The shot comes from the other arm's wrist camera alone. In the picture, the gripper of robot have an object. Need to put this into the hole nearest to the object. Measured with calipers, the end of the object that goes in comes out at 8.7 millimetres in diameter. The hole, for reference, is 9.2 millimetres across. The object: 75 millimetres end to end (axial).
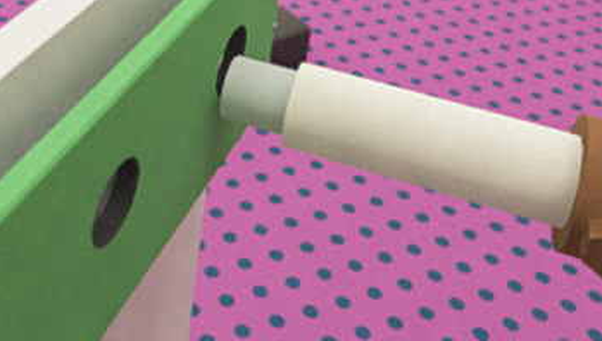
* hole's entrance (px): (231, 60)
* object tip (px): (229, 86)
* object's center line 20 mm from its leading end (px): (377, 127)
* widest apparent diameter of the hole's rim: 68 px
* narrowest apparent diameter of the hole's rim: 19 px

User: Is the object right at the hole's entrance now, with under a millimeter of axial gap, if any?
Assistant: yes
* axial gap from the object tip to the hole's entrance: 0.6 mm
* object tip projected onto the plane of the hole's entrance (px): (225, 84)

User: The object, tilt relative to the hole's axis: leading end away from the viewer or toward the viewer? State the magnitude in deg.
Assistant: 5 deg toward

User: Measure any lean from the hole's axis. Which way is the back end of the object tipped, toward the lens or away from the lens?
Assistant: Away from the lens

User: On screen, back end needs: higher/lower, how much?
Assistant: Lower, 4°

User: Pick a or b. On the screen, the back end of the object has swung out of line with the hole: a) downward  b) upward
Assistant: b

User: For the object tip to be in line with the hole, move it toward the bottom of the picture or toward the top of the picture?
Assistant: up

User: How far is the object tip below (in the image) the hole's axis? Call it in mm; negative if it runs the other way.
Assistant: 3.4
